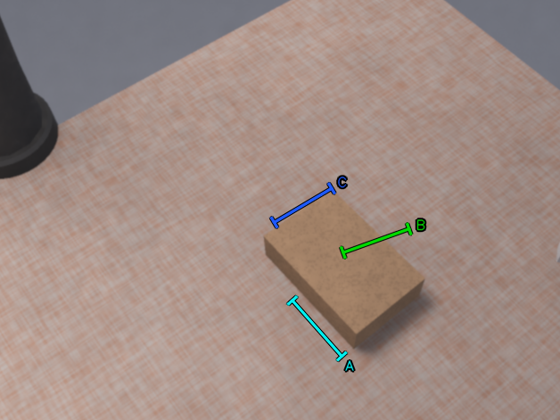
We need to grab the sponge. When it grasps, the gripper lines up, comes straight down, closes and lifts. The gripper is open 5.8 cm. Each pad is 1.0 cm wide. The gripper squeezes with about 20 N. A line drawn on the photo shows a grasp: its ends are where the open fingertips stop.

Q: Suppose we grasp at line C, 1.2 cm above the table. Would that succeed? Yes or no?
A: No
